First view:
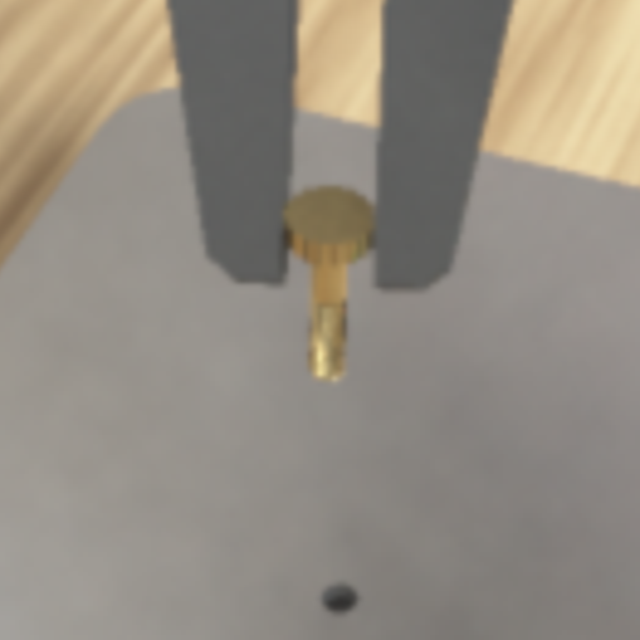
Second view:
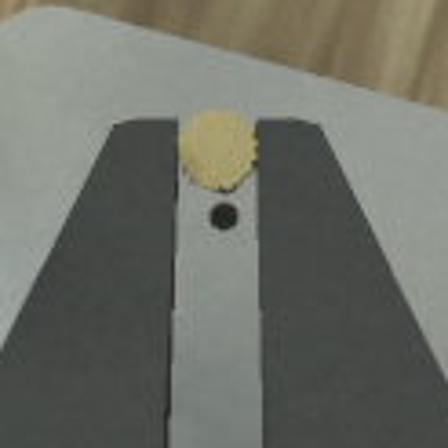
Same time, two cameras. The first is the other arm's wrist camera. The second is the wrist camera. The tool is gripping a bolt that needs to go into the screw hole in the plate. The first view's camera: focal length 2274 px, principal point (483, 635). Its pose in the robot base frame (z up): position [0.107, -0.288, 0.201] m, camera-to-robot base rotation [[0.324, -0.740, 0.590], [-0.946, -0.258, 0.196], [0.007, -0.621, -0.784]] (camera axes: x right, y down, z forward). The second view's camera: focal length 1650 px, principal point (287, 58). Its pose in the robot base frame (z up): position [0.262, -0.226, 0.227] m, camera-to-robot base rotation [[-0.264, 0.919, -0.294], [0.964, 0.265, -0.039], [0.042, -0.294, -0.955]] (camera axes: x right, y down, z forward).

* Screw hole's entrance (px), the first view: (339, 598)
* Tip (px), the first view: (326, 368)
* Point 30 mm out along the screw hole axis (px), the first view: (323, 358)
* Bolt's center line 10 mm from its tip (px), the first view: (328, 273)
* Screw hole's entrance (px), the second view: (224, 216)
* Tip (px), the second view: (226, 179)
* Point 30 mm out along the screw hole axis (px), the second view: (225, 152)
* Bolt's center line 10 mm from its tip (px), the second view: (220, 160)
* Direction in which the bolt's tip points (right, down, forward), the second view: [0.02, 0.25, 0.97]
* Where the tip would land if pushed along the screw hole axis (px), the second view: (224, 233)
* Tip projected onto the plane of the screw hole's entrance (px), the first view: (340, 581)
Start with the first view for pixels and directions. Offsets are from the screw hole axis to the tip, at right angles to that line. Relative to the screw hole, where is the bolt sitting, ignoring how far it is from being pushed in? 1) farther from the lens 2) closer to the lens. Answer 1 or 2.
1
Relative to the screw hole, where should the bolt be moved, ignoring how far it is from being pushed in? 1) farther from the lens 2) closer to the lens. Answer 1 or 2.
2
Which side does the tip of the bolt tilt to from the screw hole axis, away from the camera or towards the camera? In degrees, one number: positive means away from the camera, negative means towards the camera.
-2
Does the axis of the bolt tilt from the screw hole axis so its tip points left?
Yes
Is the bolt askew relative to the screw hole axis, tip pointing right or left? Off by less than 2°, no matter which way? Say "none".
Left
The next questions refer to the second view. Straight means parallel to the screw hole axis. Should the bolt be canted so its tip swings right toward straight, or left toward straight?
Left
